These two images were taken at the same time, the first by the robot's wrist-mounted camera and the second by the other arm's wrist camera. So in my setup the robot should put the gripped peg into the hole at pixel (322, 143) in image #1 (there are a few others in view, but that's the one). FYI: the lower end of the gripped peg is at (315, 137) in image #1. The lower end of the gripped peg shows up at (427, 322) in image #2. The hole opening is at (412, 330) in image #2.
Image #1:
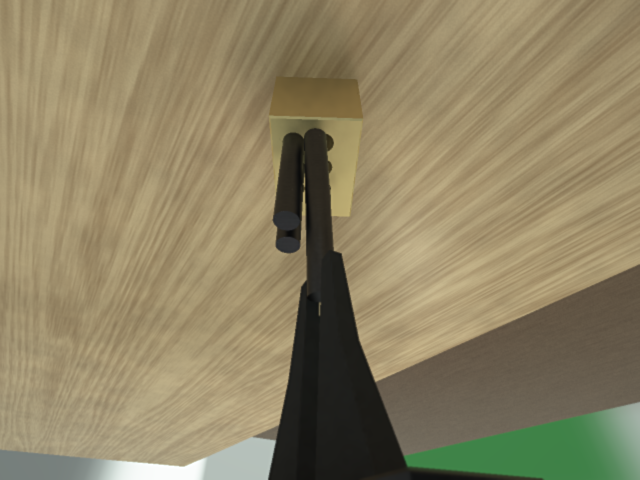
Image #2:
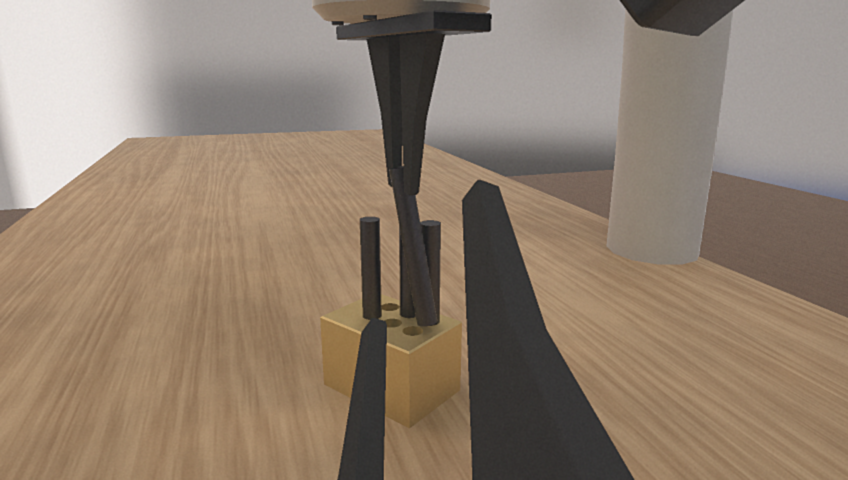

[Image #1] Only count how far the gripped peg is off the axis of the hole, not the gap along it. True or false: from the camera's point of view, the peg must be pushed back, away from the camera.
True
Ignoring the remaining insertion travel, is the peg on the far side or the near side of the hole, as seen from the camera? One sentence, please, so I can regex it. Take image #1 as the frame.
It is on the near side.
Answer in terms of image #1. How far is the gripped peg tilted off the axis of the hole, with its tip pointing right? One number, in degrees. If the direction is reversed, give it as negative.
-2
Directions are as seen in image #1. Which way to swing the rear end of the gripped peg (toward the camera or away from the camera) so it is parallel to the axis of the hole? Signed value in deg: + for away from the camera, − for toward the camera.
-10
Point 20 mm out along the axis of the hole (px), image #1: (323, 171)
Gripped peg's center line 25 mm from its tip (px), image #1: (317, 183)
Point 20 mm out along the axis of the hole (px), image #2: (412, 290)
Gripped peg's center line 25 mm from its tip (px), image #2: (417, 269)
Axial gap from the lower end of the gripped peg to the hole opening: 4.8 mm
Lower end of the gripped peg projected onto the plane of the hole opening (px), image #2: (427, 331)
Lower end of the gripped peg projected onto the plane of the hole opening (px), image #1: (315, 131)
